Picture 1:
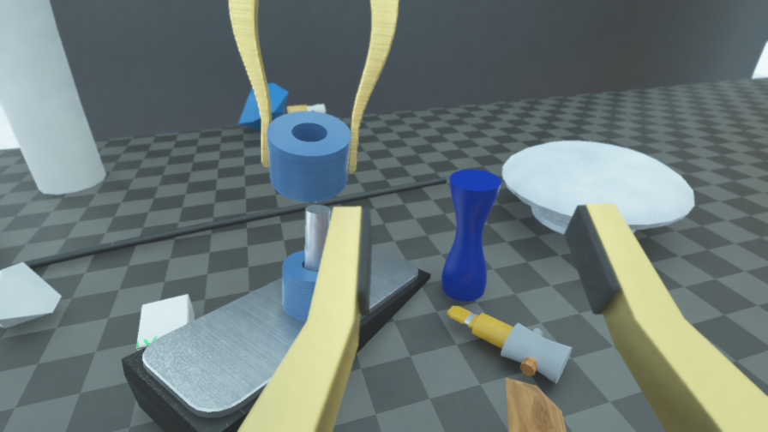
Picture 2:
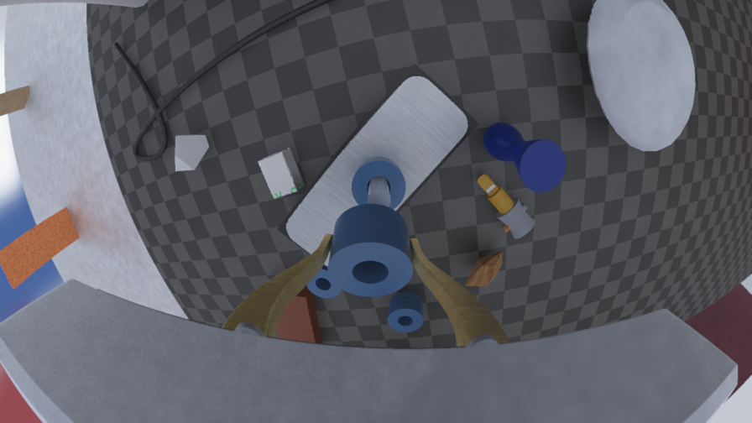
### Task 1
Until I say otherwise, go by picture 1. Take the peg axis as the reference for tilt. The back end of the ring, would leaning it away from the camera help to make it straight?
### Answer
Yes
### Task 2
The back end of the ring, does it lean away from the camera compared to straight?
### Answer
No
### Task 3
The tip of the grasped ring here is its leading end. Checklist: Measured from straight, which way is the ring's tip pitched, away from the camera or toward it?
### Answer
The tip is pitched 20.6° away from the camera.
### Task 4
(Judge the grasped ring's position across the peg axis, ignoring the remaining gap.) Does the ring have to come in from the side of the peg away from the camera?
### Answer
No
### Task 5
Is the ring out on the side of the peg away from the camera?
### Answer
No
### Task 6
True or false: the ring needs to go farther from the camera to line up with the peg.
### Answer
True
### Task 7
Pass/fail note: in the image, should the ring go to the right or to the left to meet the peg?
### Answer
To the right
